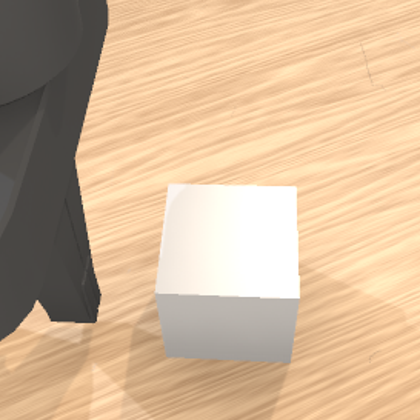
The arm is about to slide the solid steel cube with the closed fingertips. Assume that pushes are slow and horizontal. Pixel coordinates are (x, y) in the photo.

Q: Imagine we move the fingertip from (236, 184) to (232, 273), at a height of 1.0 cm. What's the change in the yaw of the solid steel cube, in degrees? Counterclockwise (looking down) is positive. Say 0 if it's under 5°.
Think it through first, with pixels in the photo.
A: In the photo, it goes mostly down.
The center of mass is at (229, 273). Projected to the push's height, it's at (230, 292).
The push's line passes through the center of mass.
Pushing down, through the center of mass, slides it with almost no turn.
Answer: 0
